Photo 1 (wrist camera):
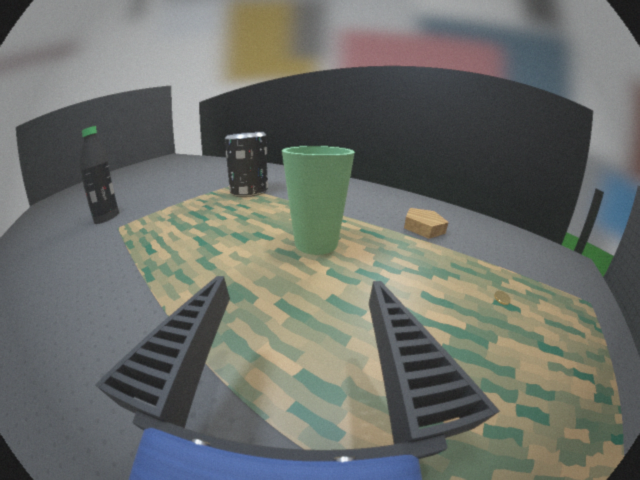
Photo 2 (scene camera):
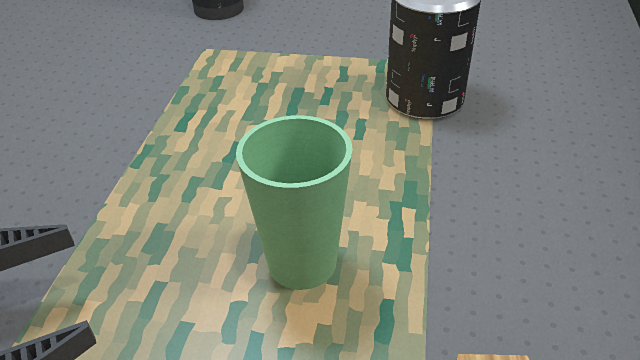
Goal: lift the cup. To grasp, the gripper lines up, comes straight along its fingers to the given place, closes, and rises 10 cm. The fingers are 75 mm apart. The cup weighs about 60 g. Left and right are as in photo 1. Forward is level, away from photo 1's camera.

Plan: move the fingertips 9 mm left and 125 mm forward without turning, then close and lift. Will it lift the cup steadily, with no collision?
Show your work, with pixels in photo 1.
Open fingertips: [261, 204] and [337, 205]
Their height above the table: 49 mm
Way in: a finger hits the cup at [339, 201].
Answer: No.
